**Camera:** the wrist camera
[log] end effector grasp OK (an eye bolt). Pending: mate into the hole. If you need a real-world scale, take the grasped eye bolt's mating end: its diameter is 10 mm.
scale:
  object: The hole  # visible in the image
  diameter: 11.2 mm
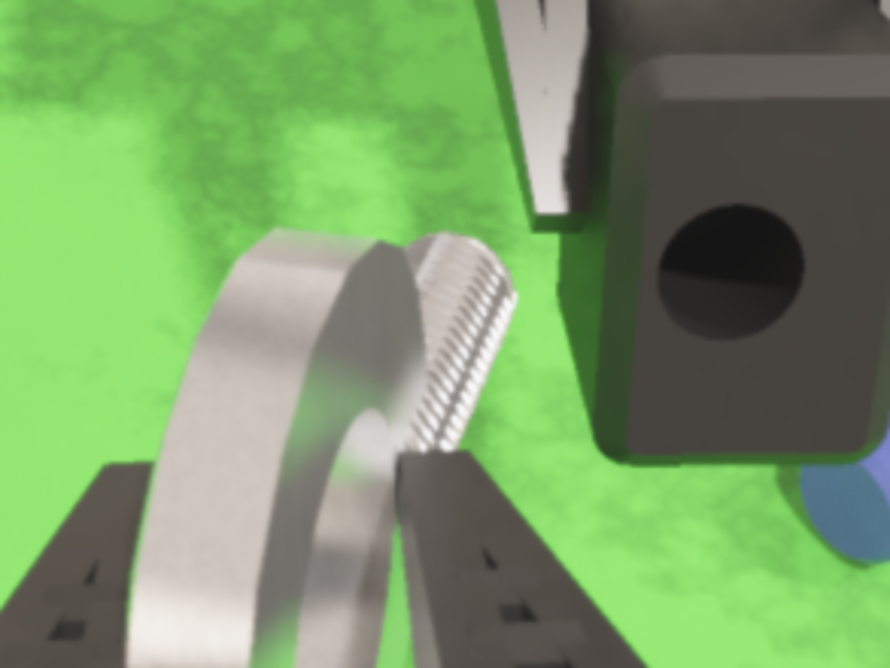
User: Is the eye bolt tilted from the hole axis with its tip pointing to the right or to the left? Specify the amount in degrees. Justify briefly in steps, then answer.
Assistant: Tip at (450, 292)
30 mm back along its center line: (347, 499)
If it were straight, that would be at (479, 493)
The difference has a component of 128.4 px to the left
At about 16.51 px/mm, that's 128.4 / 16.51 = 7.8 mm
Its tail end leans asin(7.8 / 30) = 15° that way, so its tip points to the right
So: 15 degrees right

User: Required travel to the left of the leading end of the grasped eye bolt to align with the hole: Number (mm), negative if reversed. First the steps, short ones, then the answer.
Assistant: Tip at (450, 292), hole at (730, 273)
Gap along the axis ≈ 5.6 mm
Pushed straight in, it lands at (446, 262)
Its miss has a component of 268.9 px to the left
Scale that way ≈ 13.4 px/mm
Offset = 268.9 / 13.4 = 20.1 mm
So: -20.1

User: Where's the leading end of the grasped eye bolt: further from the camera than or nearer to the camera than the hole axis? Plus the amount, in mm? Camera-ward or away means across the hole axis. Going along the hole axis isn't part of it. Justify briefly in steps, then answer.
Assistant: Tip at (450, 292), hole at (730, 273)
Gap along the axis ≈ 5.6 mm
Pushed straight in, it lands at (446, 262)
Its miss has a component of 97.4 px nearer to the camera
Scale that way ≈ 12.13 px/mm
Offset = 97.4 / 12.13 = 8.0 mm
So: 8.0 mm nearer
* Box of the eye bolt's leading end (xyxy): [387, 231, 515, 351]
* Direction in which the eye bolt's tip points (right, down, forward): [0.26, -0.53, 0.81]
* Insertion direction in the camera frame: [-0.01, -0.52, 0.86]
